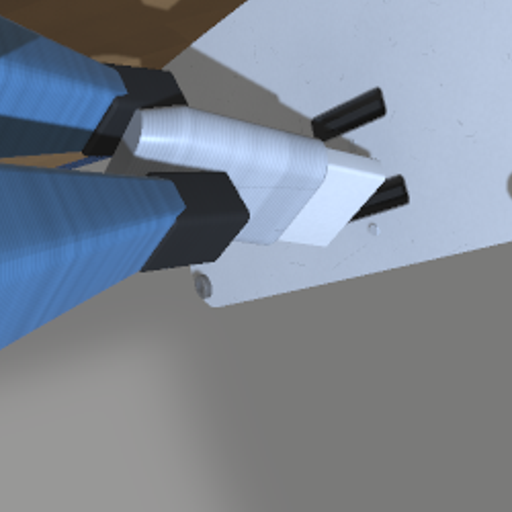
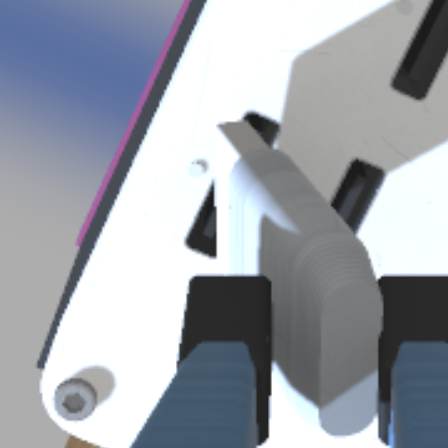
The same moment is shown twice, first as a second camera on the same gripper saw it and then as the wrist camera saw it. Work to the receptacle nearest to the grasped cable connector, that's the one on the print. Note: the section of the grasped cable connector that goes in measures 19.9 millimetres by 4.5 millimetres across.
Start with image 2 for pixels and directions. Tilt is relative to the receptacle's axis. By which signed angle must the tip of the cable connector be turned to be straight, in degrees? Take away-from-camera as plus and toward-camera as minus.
+6°

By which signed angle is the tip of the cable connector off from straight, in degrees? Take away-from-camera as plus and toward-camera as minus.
-6°

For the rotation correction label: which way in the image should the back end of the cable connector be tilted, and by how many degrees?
Left, 17°

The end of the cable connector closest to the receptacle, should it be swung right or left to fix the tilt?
It should be swung right.

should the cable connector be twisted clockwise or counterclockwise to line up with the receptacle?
clockwise

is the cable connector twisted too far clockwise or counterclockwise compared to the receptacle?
counterclockwise

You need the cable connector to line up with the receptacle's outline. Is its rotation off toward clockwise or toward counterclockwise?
It's off toward counterclockwise.
